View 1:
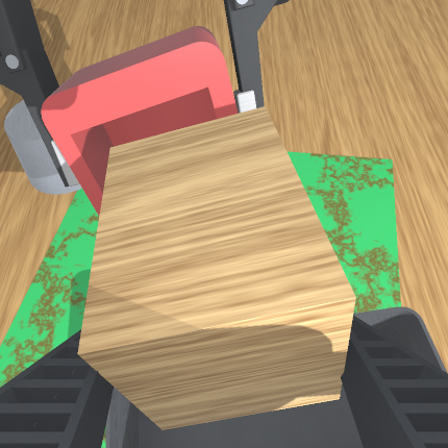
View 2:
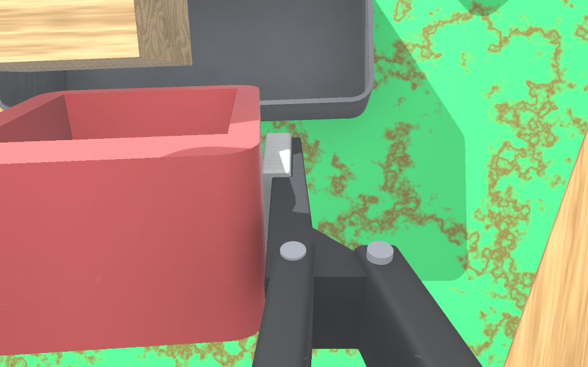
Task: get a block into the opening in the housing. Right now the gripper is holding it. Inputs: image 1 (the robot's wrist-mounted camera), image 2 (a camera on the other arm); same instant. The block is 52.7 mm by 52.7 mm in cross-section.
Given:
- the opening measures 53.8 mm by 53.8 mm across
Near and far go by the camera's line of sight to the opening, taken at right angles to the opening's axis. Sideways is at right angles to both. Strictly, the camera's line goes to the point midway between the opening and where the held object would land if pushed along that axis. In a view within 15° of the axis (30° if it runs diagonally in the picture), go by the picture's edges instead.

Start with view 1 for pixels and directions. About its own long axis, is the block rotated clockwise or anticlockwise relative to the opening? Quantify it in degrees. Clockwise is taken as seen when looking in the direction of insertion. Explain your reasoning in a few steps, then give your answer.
Across its leading end, its midline runs from (138, 205) to (272, 172)
Matched to the opening, that would run from (139, 208) to (271, 168)
So it's rolled about 4° clockwise
=> 4° clockwise
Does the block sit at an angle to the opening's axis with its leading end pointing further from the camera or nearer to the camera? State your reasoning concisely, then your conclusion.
Leading end at (203, 189)
50 mm back along its center line: (220, 296)
If it were straight, that would be at (211, 278)
The difference has a component of 19.9 px further from the camera
At about 2.6 px/mm, that's 19.9 / 2.6 = 7.7 mm
Its rear end leans asin(7.7 / 50) = 9° that way, so its leading end points nearer to the camera
=> nearer
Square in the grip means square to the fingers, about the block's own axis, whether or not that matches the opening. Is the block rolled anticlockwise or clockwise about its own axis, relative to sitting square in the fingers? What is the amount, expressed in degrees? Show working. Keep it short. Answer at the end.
Across its leading end, its midline runs from (138, 205) to (272, 172)
Square in the fingers, that would run from (134, 193) to (271, 185)
So it's rolled about 13° anticlockwise
=> 13° anticlockwise
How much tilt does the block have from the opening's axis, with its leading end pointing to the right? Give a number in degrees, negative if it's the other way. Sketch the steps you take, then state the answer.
Leading end at (203, 189)
50 mm back along its center line: (220, 296)
If it were straight, that would be at (211, 278)
The difference has a component of 11.1 px to the right
At about 3.59 px/mm, that's 11.1 / 3.59 = 3.1 mm
Its rear end leans asin(3.1 / 50) = 4° that way, so its leading end points to the left
=> -4
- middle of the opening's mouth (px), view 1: (164, 176)
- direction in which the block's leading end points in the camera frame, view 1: [-0.09, -0.73, 0.68]
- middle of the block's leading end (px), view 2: (70, 66)
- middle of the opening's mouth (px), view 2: (130, 110)
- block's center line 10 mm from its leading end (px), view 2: (65, 26)
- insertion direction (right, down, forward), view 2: [0.02, 0.93, 0.37]
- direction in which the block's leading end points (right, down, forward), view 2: [0.04, 0.98, 0.21]
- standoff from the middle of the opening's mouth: 11.1 mm
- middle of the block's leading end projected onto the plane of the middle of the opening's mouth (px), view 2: (78, 108)
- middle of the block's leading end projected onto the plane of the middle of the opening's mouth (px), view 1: (202, 175)
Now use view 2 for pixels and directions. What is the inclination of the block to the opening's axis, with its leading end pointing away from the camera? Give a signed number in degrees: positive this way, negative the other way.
-9
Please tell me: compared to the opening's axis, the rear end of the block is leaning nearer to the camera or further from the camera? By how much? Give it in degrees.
9° further
